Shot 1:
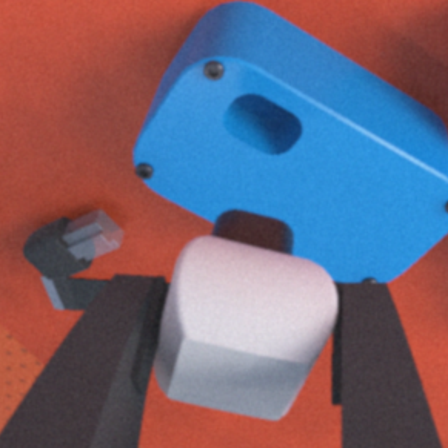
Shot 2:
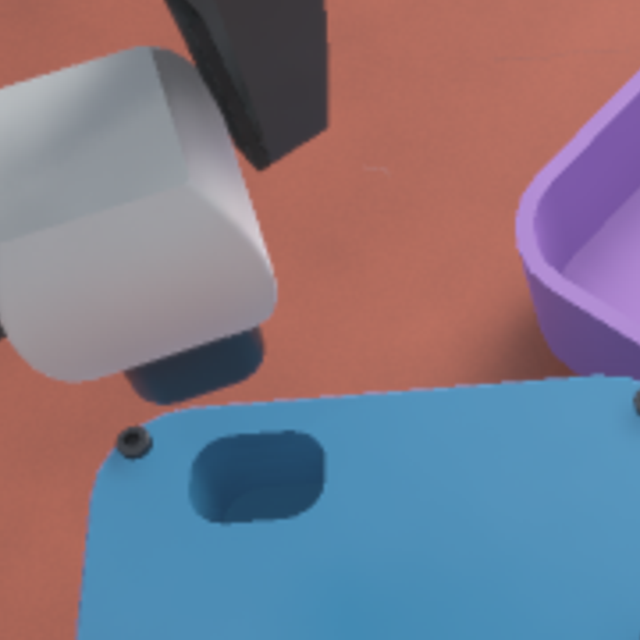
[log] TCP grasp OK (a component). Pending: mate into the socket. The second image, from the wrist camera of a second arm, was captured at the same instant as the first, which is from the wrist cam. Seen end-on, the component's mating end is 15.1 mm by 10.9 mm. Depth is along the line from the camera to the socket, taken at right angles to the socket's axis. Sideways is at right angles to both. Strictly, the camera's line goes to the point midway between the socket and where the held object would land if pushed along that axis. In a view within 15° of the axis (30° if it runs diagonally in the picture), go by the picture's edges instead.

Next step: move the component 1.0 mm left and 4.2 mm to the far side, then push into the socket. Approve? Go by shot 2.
No. Roll the component 17° clockwise, as seen from its tail end. Then make that move, and guide it straight in.

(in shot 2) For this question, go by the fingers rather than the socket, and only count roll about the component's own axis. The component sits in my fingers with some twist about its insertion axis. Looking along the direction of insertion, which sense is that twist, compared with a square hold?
Clockwise

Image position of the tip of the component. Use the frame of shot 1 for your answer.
(253, 233)

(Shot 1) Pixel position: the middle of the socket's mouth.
(262, 125)

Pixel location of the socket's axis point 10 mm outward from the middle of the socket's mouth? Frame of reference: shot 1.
(258, 153)

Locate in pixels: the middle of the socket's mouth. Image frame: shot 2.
(257, 476)

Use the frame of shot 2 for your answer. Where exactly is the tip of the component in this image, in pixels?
(197, 356)

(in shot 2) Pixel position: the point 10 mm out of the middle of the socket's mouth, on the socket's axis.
(231, 432)

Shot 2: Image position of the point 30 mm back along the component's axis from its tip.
(89, 169)

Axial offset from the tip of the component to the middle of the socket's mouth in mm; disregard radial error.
29.4 mm

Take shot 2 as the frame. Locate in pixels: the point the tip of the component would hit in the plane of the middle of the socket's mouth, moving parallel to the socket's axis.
(278, 497)

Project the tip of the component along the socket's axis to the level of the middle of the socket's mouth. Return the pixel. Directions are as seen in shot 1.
(265, 141)
